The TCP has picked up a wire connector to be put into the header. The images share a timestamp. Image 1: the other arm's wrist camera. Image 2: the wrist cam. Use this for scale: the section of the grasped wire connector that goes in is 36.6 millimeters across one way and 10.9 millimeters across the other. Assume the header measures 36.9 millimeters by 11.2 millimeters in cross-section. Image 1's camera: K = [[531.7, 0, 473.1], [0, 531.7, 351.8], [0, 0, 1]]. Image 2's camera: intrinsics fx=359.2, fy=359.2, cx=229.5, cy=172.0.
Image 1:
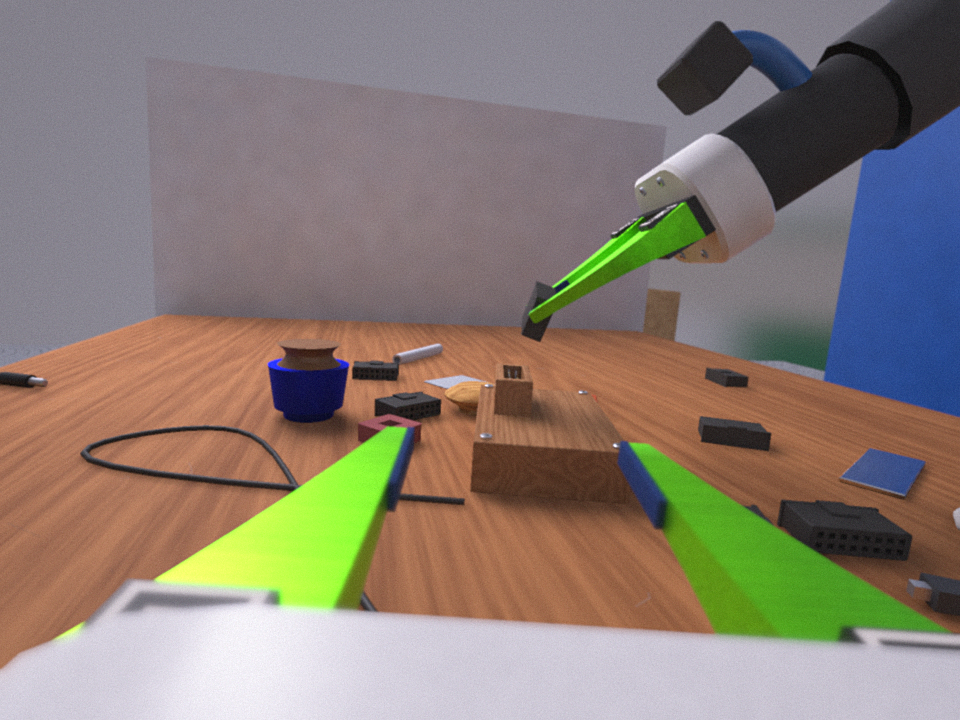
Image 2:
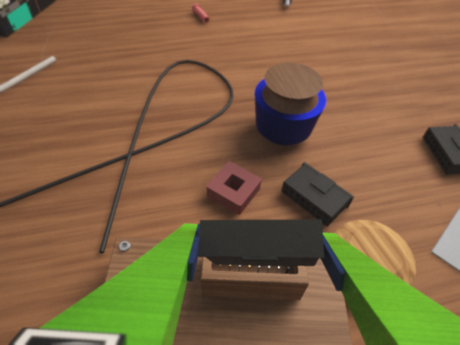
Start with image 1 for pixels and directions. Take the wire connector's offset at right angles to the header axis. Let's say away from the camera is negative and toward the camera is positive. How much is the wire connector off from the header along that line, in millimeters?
-1.2 mm
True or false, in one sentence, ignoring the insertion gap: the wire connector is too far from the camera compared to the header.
True, it is too far from the camera.
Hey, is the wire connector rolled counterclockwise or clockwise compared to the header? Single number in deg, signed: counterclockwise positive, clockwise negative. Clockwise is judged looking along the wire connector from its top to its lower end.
-1
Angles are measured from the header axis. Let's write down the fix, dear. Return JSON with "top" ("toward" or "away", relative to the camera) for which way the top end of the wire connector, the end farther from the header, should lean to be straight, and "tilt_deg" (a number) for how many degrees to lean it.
{"top": "away", "tilt_deg": 10}
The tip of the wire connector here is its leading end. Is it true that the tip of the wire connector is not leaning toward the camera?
Yes
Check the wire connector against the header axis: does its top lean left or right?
right
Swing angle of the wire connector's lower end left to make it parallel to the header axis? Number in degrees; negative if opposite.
-18
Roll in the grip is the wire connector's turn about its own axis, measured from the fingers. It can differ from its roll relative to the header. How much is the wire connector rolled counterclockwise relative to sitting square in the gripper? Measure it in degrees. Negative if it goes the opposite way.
2
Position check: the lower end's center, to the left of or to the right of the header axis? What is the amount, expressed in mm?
7.6 mm right
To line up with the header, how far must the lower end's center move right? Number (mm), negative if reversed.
-7.6
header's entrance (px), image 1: (513, 371)
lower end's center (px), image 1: (530, 328)
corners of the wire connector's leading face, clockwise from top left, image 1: (521, 316), (539, 323), (540, 342), (520, 335)
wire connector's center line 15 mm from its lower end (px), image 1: (541, 304)
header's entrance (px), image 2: (254, 260)
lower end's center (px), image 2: (263, 250)
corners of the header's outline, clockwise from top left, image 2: (212, 246), (296, 250), (298, 274), (211, 270)
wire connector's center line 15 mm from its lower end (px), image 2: (260, 242)
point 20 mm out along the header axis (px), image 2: (259, 237)
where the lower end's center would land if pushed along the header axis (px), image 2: (256, 277)
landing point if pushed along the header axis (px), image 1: (527, 372)
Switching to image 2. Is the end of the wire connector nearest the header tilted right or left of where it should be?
right
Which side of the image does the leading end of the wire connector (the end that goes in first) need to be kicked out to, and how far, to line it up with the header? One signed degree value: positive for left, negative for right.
6°
